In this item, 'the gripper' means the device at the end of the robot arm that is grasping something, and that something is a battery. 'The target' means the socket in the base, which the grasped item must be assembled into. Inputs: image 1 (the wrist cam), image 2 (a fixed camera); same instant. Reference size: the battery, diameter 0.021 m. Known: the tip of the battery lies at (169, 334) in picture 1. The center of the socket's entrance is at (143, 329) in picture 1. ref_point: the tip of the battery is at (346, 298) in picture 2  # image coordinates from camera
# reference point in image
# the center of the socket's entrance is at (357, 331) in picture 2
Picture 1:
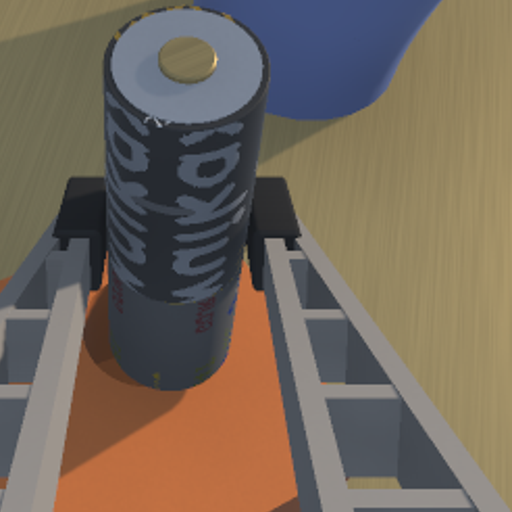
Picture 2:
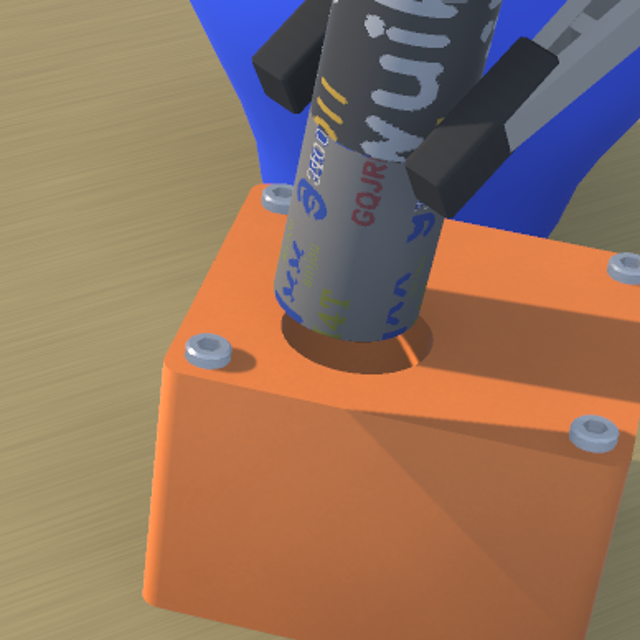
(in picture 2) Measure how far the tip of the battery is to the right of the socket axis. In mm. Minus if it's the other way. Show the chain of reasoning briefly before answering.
Tip at (346, 298), socket at (357, 331)
Gap along the axis ≈ 2.4 mm
Pushed straight in, it lands at (343, 313)
Its miss has a component of 15.8 px left
Scale that way ≈ 7.1 px/mm
Offset = 15.8 / 7.1 = 2.2 mm
Answer: -2.2

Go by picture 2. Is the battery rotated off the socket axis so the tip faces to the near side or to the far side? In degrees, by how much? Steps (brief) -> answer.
If it were straight, the battery would be seen about 59° from end-on
It's seen about 56° from end-on
Its back end leans 59 - 56 = 3° to the near side, so its tip points to the far side
Answer: Far side, 3°

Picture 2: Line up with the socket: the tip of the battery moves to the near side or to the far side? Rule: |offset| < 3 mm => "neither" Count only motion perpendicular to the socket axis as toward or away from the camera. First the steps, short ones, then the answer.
Picture 2: tip at (346, 298), socket at (357, 331)
Picture 1: tip at (169, 334), socket at (143, 329)
Let g be the gap along the axis, d the offset away from picture 2's camera, and s the offset to the right in picture 2
s ≈ -2.2 mm
In picture 2 it looks 4.3 mm out along the axis: 0.85 g + 0.53 d = 4.3
In picture 1 it looks 0.0 mm out along the axis: 0.48 g - 0.6 d - 0.64 s = 0.0
Solving: g = 2.4 mm, d = 4.3 mm
Answer: Near side

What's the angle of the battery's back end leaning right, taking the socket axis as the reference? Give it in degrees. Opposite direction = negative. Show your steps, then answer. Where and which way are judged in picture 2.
Tip at (346, 298)
30 mm back along its center line: (389, 113)
If it were straight, that would be at (374, 105)
The difference has a component of 16.1 px right
At about 7.57 px/mm, that's 16.1 / 7.57 = 2.1 mm
Its back end leans asin(2.1 / 30) = 4° that way, so its tip points left
Answer: 4
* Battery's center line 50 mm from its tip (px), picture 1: (181, 160)
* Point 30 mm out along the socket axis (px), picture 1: (163, 235)
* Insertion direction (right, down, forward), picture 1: [-0.13, 0.64, 0.75]
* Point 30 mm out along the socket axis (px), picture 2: (386, 138)
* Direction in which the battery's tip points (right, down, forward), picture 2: [-0.14, 0.72, 0.68]
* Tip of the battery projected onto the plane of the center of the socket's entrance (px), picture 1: (168, 341)
